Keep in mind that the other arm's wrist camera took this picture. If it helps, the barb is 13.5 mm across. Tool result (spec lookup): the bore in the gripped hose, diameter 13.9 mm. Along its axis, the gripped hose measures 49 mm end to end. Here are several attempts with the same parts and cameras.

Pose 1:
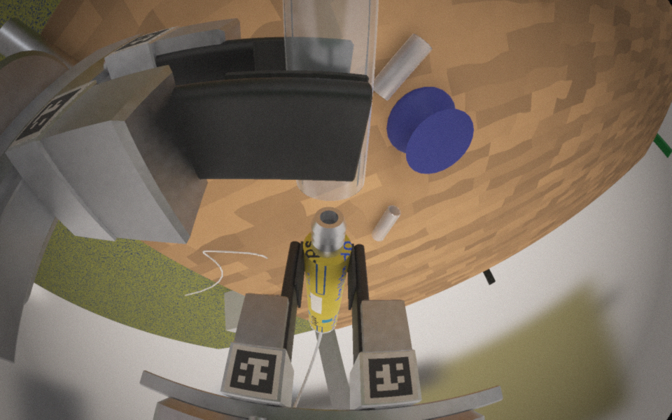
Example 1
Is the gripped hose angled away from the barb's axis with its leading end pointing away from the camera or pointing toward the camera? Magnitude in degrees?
toward, 2°
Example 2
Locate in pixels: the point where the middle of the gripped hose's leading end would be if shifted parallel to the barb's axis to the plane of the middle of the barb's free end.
[326, 246]

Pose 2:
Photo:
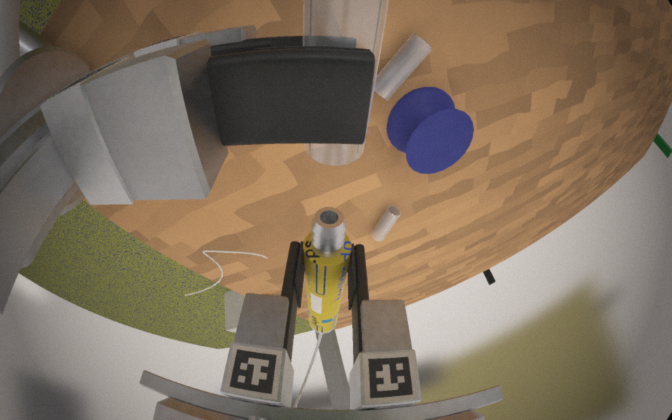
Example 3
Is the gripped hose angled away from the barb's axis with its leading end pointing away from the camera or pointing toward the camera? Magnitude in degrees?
away, 8°
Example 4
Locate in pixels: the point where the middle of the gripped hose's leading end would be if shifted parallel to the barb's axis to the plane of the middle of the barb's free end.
[329, 217]

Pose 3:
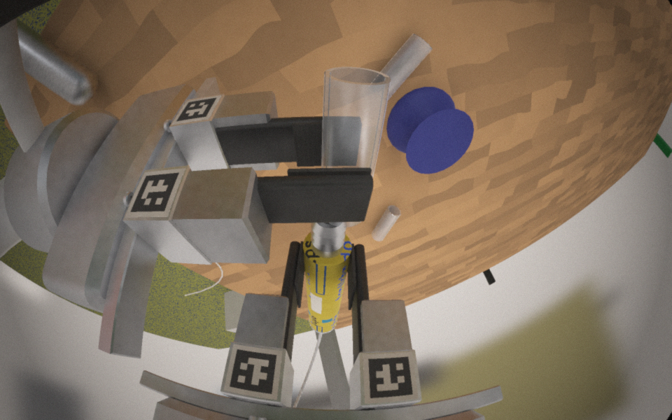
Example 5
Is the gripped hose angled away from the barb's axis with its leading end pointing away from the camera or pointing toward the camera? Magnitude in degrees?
away, 1°
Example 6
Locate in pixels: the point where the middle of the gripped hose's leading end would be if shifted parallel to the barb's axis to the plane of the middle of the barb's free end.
[342, 212]

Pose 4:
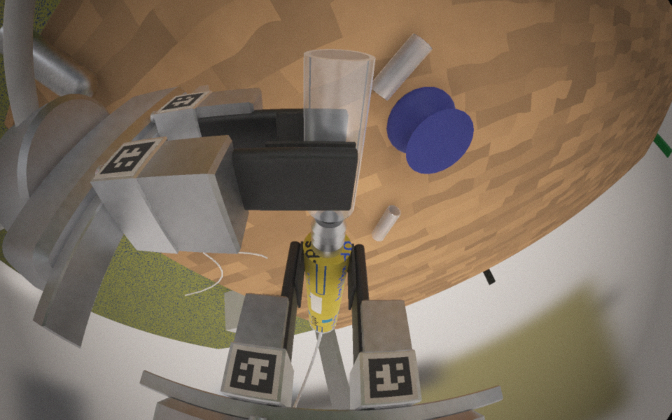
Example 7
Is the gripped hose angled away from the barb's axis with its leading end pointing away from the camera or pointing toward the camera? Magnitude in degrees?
0°
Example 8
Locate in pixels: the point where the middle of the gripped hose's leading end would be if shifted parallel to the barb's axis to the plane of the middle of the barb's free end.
[329, 217]

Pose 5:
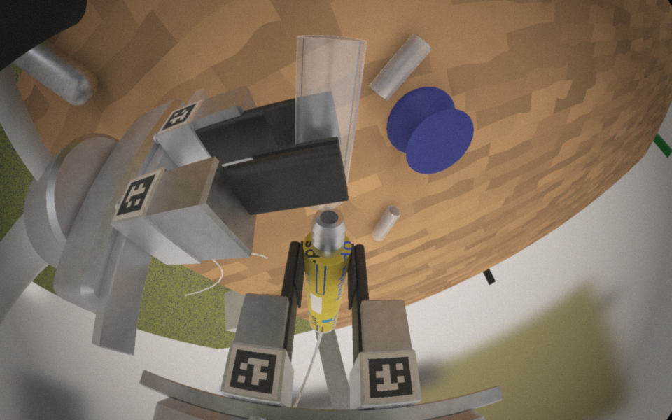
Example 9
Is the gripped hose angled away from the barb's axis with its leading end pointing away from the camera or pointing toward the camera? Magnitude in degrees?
toward, 3°
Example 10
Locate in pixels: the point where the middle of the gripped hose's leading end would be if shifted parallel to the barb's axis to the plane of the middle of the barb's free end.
[320, 214]

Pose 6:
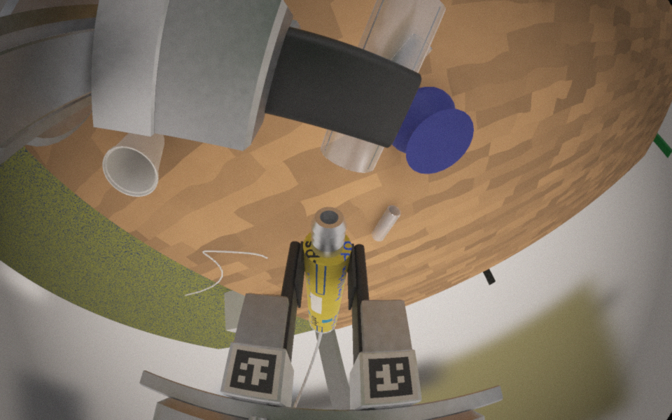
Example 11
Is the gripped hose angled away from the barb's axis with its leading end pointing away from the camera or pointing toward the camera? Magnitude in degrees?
toward, 10°
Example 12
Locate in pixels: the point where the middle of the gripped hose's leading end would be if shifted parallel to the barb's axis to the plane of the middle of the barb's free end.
[340, 218]

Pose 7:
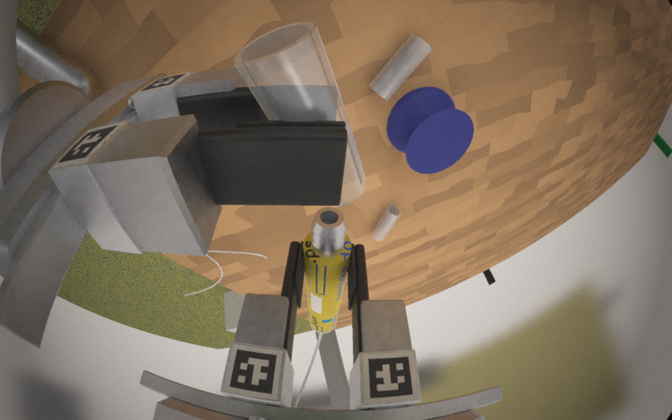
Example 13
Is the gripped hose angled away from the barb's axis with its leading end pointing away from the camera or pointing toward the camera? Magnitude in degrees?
away, 17°
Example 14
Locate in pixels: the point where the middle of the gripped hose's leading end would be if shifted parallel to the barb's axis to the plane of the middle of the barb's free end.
[337, 217]

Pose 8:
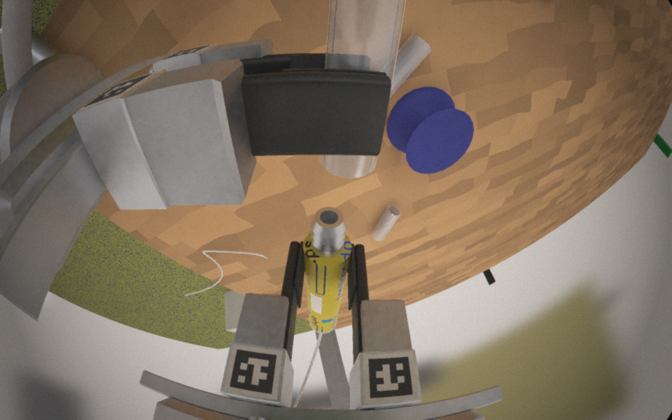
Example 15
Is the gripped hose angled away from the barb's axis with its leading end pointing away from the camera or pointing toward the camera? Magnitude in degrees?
toward, 1°
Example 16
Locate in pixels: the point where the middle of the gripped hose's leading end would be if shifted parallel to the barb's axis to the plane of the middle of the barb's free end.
[341, 216]
